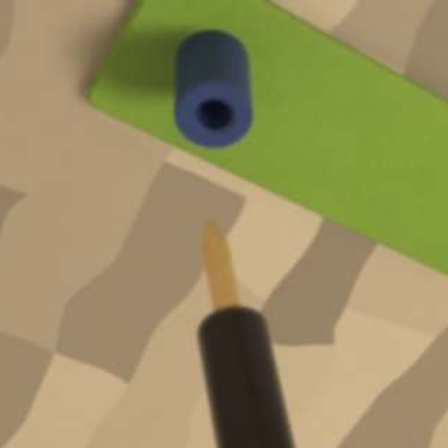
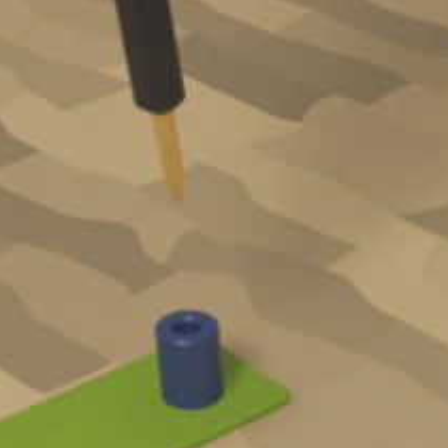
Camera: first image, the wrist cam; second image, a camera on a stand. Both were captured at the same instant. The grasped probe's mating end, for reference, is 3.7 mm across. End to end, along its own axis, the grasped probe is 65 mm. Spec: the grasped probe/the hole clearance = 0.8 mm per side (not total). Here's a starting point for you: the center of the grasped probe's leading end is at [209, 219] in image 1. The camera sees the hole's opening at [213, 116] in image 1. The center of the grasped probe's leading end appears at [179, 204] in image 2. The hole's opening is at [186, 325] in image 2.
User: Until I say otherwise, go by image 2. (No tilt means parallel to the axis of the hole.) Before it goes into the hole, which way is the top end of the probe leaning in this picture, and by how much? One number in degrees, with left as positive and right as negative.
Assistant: 4°
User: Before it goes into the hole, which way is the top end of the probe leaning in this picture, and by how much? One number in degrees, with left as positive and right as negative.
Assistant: 4°
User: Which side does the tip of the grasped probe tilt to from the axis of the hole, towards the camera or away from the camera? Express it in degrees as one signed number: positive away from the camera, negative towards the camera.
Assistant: 5
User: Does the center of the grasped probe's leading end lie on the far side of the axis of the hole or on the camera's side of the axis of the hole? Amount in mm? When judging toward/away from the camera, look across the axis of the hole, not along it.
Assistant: 0.7 mm to the far side
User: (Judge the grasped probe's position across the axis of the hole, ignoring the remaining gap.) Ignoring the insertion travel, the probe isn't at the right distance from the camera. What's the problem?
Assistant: It's too far from the camera.
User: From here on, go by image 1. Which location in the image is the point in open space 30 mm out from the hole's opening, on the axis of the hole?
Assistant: [217, 243]
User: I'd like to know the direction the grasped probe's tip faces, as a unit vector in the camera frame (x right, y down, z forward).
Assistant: [-0.19, -0.74, 0.65]
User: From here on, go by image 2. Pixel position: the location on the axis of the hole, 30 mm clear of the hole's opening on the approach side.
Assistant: [173, 181]
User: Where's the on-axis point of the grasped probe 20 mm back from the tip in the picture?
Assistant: [161, 107]
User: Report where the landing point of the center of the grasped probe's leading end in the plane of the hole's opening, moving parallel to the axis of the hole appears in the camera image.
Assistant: [190, 323]
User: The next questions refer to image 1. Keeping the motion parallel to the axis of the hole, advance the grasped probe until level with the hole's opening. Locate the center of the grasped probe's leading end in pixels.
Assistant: [207, 115]
